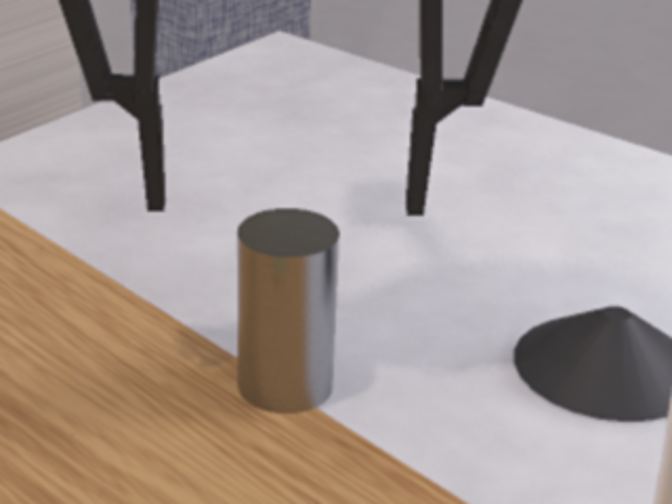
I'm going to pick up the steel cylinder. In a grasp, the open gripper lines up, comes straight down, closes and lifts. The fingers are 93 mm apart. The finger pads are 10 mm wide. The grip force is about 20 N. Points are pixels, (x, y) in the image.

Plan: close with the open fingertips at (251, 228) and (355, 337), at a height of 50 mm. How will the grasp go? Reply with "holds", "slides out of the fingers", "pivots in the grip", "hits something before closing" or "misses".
holds
